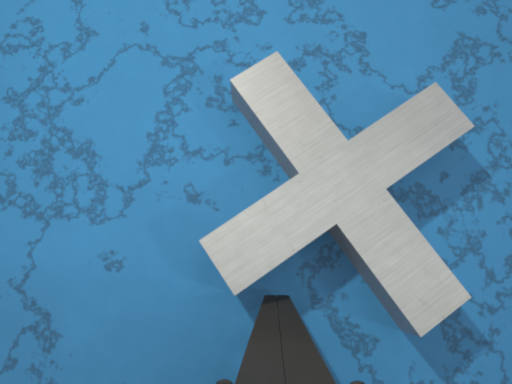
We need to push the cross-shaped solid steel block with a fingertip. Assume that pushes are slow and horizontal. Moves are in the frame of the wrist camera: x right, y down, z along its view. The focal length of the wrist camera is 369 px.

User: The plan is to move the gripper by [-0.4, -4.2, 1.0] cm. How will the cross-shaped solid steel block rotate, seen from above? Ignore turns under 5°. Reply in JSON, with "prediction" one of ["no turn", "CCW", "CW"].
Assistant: {"prediction": "CW"}

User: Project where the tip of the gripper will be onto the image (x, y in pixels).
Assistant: [266, 198]

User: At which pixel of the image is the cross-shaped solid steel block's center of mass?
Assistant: [337, 186]

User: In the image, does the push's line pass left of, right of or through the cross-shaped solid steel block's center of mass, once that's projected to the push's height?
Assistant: Left of it
